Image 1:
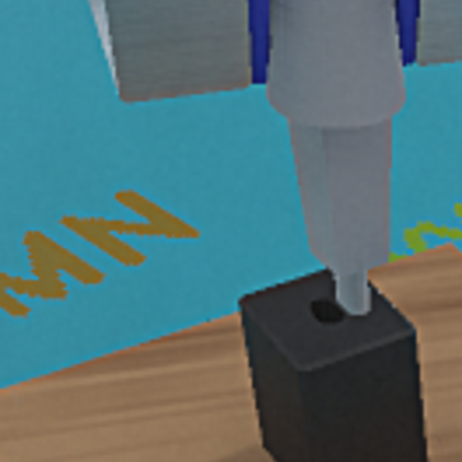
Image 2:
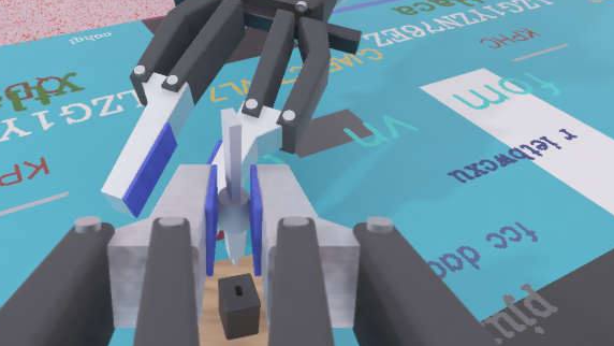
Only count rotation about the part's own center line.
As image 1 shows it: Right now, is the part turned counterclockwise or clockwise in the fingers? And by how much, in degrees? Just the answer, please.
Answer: counterclockwise, 16°
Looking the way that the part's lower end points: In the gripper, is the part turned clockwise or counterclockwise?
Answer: counterclockwise
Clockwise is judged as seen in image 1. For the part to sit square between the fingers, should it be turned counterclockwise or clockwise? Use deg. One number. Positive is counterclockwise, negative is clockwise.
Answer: -16
